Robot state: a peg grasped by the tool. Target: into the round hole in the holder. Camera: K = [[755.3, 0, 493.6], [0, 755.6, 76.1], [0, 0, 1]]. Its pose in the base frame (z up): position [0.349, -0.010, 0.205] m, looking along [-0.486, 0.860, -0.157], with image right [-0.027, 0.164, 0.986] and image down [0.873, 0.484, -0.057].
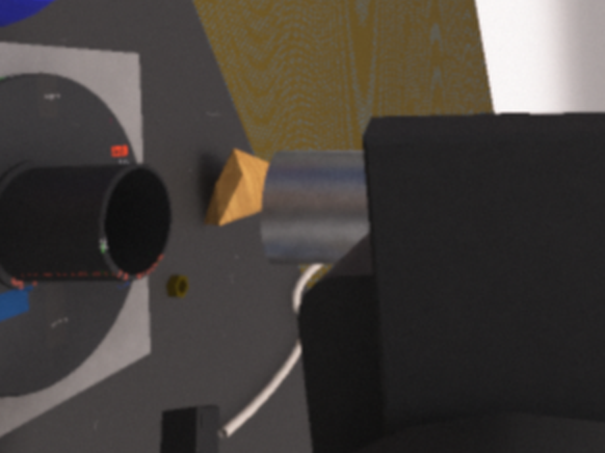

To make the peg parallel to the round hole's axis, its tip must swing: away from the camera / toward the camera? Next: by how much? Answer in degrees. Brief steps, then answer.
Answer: If it were straight, the peg would be seen about 65° from end-on
It's seen about 74° from end-on
Its tail end leans 74 - 65 = 9° away from the camera, so its tip points toward the camera
Answer: Away, 9 degrees

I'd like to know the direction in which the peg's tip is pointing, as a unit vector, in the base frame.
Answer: [0.02, -0.15, -0.99]

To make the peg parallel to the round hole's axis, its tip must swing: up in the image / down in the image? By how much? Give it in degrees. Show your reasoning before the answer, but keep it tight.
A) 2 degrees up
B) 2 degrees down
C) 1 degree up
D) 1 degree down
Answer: Tip at [278, 207]
10 mm back along its center line: [320, 207]
If it were straight, that would be at [318, 205]
The difference has a component of 1.3 px down in the image
At about 4.23 px/mm, that's 1.3 / 4.23 = 0.3 mm
Its tail end leans asin(0.3 / 10) = 2° that way, so its tip points up in the image
Answer: B

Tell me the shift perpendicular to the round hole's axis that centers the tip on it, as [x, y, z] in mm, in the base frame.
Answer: [-0.4, 8.0, 0.0]

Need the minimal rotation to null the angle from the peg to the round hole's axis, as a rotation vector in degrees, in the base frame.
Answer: [9, 1, 0]

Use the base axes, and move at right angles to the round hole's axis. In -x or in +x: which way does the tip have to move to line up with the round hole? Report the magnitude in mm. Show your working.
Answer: Move down in the image ≈ 2.3 mm, along [0.94, 0.34, 0.00]
Move away from the camera ≈ 7.7 mm, along [-0.34, 0.94, 0.00]
x: 2.3 × 0.94 + 7.7 × -0.34 = -0.5 mm
Answer: -x, 0.5 mm

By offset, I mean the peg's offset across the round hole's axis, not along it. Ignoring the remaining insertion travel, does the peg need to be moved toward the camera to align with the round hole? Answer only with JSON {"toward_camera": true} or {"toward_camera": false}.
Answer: {"toward_camera": false}
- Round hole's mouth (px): [139, 221]
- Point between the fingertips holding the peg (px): [506, 190]
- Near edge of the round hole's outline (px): [104, 222]
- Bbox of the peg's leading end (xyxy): [260, 150, 294, 264]
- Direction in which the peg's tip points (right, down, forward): [-1.00, 0.00, 0.01]
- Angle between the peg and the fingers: 90 degrees
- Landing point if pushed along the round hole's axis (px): [121, 212]
